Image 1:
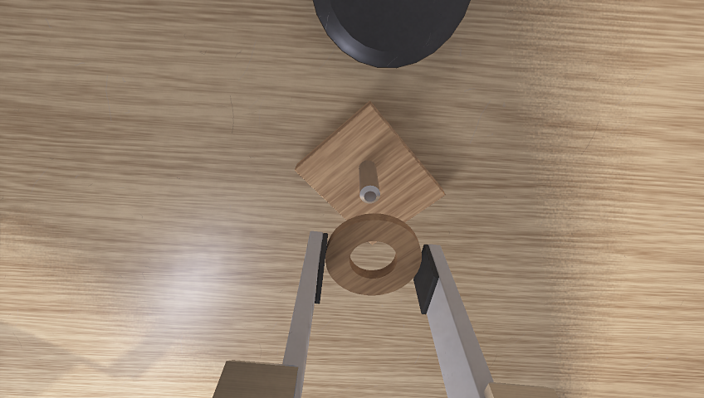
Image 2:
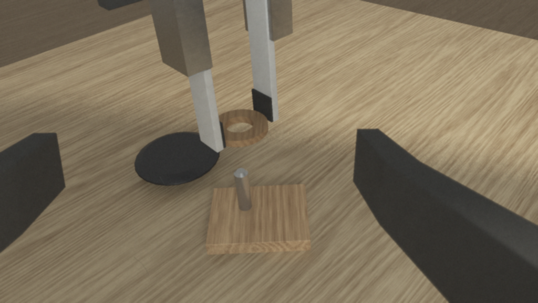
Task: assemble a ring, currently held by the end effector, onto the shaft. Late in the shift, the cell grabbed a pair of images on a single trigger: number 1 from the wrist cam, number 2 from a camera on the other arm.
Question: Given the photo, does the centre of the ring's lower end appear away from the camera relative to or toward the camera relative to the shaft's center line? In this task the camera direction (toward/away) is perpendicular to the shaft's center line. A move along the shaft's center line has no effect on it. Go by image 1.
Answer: Away
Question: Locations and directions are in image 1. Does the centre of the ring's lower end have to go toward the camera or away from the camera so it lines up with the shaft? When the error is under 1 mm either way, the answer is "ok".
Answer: Toward
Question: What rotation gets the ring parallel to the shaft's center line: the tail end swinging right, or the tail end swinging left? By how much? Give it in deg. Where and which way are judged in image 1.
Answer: Left, 1°
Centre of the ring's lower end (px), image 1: [372, 252]
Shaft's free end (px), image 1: [370, 196]
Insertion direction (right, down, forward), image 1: [0.00, -0.48, 0.88]
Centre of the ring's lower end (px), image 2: [239, 130]
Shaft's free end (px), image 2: [240, 170]
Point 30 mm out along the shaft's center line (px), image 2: [235, 134]
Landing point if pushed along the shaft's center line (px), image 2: [245, 174]
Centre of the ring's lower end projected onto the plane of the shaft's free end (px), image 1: [368, 205]
